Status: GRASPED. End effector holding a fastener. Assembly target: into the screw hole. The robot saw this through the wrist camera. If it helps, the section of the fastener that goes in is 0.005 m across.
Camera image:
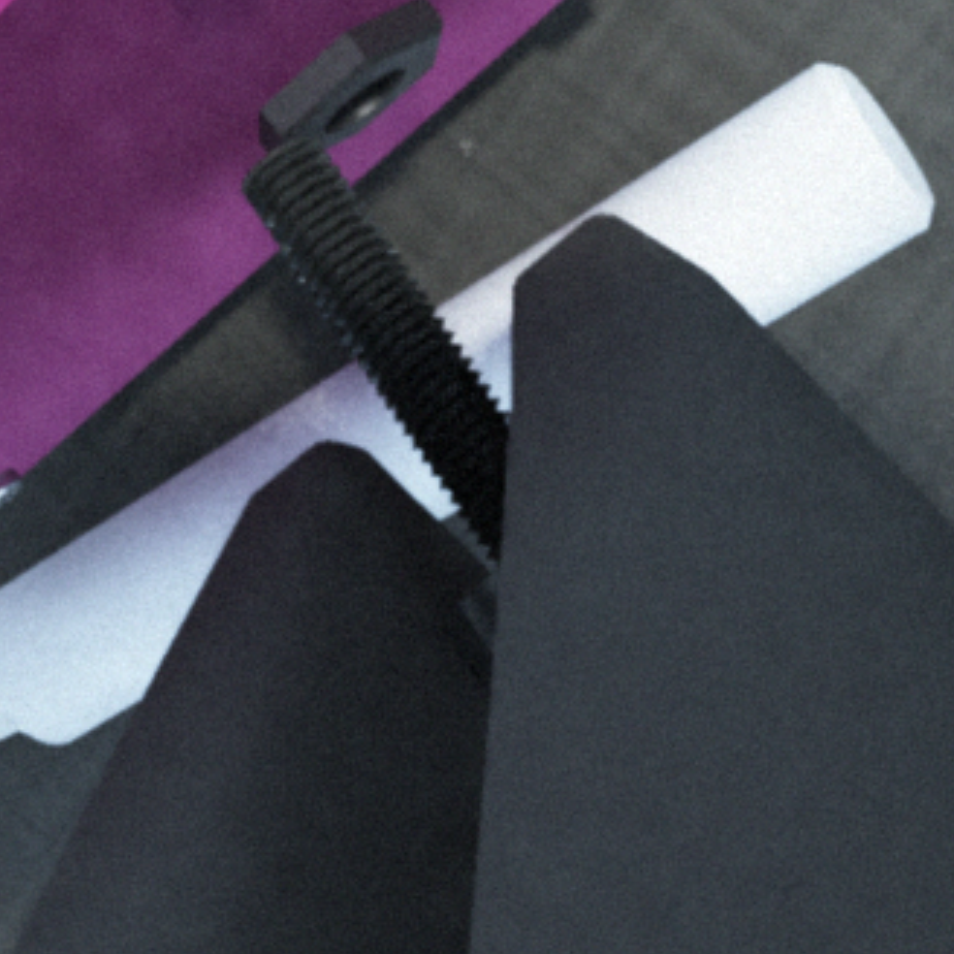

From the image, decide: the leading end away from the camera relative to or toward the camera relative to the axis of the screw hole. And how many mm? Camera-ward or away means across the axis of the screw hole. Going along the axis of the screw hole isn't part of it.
toward, 2.7 mm
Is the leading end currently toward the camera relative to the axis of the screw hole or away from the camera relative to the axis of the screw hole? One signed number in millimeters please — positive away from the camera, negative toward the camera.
-2.7
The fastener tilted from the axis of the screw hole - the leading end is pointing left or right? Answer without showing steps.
right
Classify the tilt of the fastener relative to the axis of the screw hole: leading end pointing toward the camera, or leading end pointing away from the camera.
away
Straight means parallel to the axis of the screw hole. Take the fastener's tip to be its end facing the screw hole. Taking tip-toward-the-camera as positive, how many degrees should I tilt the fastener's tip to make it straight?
7.1 degrees
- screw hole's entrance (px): (364, 101)
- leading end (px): (279, 164)
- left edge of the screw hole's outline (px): (324, 132)
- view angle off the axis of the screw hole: 77.5°
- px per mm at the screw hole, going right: 19.1
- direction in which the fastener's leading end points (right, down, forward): [-0.53, -0.78, 0.34]
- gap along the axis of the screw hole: 0.4 mm
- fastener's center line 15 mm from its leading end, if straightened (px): (459, 398)
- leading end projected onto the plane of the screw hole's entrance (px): (273, 157)
